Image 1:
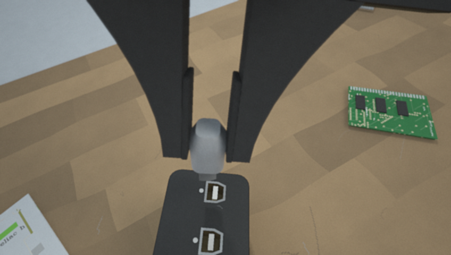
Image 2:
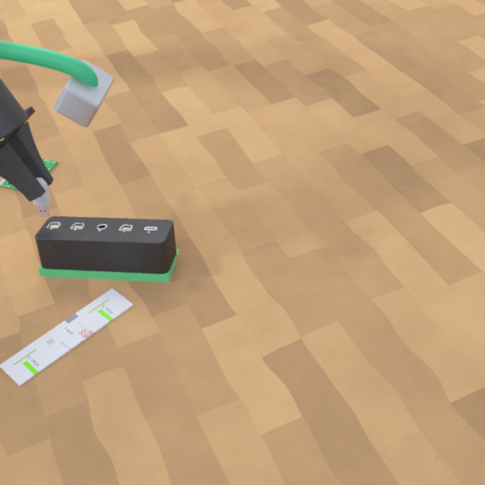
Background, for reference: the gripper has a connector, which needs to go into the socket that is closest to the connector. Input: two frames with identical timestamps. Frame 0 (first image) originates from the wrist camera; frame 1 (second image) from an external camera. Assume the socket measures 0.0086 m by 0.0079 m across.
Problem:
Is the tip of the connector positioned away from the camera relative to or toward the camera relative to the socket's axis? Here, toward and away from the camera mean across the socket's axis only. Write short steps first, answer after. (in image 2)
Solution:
Image 2: leading end at [45, 214], socket at [54, 225]
Image 1: leading end at [208, 172], socket at [215, 192]
Let g be the gap along the axis, d the offset away from image 2's camera, and s the offset to the right in image 2
s ≈ -5.1 mm
In image 2 it looks 10.5 mm out along the axis: 0.88 g + 0.47 d = 10.5
In image 1 it looks -4.5 mm across the axis (right is positive): 0.86 d + 0.51 s = -4.5
Solving: g = 13.1 mm, d = -2.2 mm
Answer: Toward

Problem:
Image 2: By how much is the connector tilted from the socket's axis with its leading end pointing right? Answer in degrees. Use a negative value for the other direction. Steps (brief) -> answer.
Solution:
Leading end at [45, 214]
10 mm back along its center line: [43, 204]
If it were straight, that would be at [43, 204]
The difference has a component of 0.4 px left
At about 1.2 px/mm, that's 0.4 / 1.2 = 0.3 mm
Its rear end leans asin(0.3 / 10) = 2° that way, so its leading end points right
Answer: +2

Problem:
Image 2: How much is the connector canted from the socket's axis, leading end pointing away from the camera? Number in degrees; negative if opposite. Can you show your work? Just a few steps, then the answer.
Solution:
Leading end at [45, 214]
10 mm back along its center line: [43, 204]
If it were straight, that would be at [43, 204]
The difference has a component of 0.1 px toward the camera
At about 0.52 px/mm, that's 0.1 / 0.52 = 0.2 mm
Its rear end leans asin(0.2 / 10) = 1° that way, so its leading end points away from the camera
Answer: +1
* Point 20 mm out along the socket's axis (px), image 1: [218, 174]
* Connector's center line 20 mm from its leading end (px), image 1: [208, 149]
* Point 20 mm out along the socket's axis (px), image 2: [49, 205]
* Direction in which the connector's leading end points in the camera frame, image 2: [0.07, 0.83, 0.55]
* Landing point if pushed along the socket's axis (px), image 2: [48, 227]
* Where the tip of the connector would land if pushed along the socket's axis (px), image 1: [207, 184]

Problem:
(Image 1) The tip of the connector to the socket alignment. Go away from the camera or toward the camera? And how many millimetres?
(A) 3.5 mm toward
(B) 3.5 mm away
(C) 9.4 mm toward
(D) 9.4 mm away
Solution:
A

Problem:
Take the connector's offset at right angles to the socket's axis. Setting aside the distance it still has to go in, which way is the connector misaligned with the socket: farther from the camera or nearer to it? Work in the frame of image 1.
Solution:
Farther

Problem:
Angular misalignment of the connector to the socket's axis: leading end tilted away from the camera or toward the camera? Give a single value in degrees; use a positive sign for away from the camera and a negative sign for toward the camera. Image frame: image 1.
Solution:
-1
